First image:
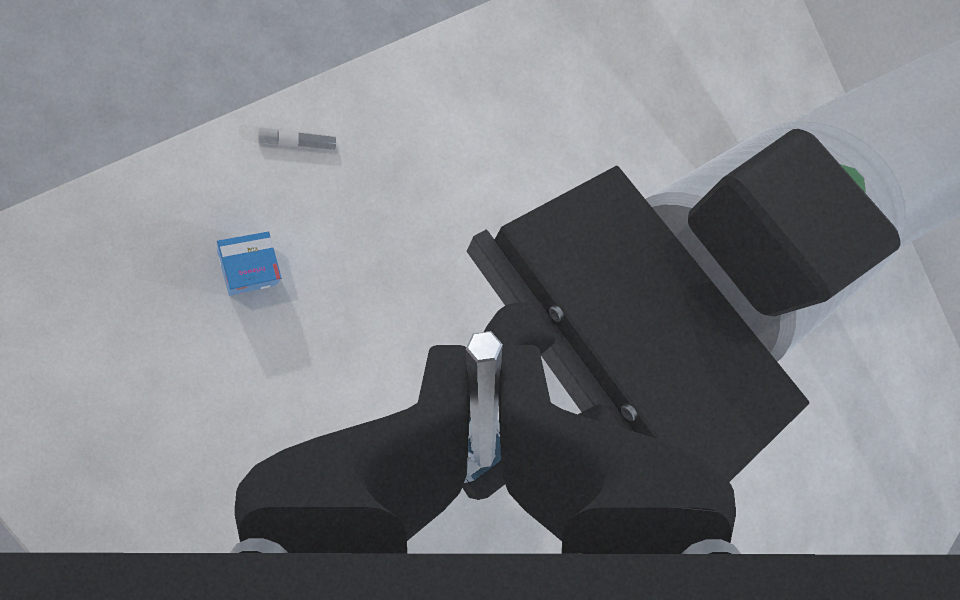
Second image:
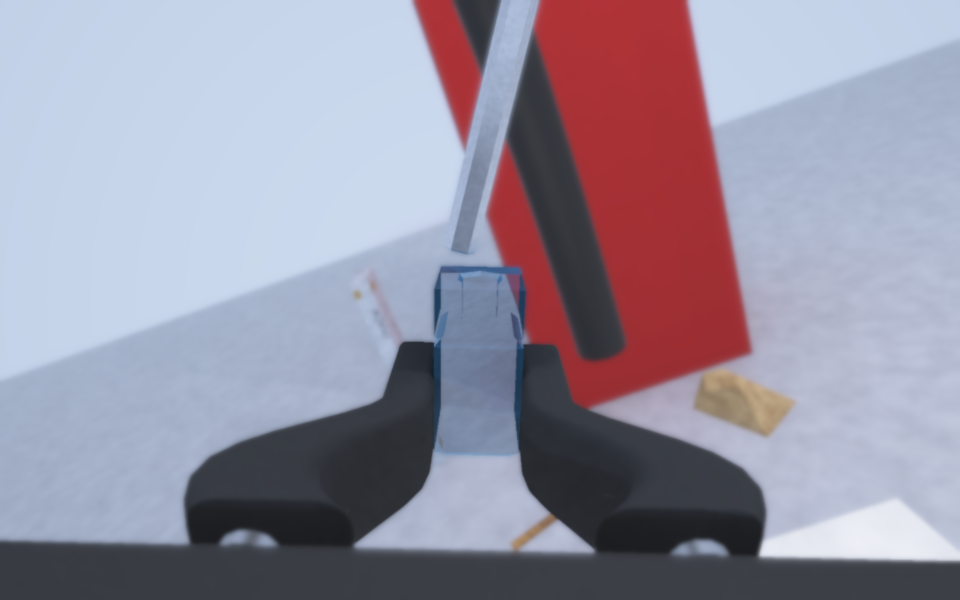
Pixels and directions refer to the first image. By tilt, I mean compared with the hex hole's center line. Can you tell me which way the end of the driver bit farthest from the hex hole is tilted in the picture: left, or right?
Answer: Left

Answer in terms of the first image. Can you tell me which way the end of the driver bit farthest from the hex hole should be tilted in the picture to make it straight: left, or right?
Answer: Right

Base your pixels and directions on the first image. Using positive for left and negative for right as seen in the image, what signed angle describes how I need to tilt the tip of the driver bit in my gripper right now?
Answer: 11°

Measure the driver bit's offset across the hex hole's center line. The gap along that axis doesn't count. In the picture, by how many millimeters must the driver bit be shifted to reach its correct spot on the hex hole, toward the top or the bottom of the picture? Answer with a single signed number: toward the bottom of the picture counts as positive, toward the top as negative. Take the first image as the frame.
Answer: -3.8 mm

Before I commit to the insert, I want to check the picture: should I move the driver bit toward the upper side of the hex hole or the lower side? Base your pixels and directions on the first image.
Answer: Move it toward the upper side in the picture.

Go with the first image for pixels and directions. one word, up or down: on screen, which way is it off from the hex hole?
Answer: down

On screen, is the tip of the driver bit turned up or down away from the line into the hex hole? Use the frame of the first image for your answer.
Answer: down
